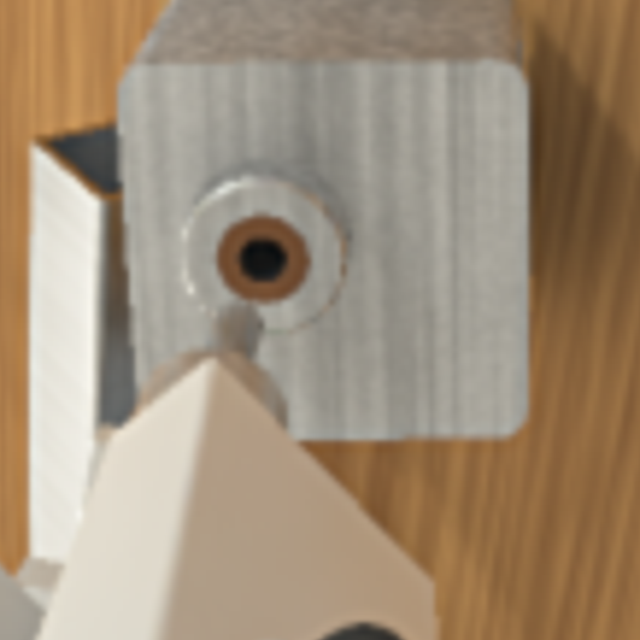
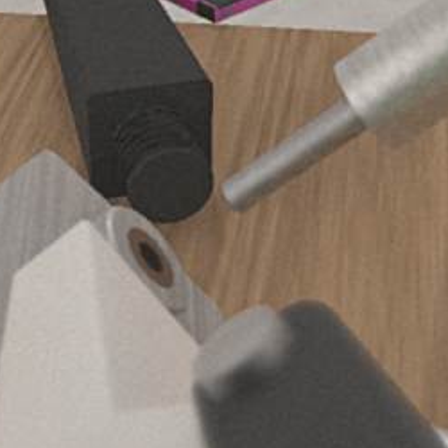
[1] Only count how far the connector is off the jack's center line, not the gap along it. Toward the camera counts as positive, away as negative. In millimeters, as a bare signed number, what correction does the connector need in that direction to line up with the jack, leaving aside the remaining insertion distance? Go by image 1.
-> 1.0
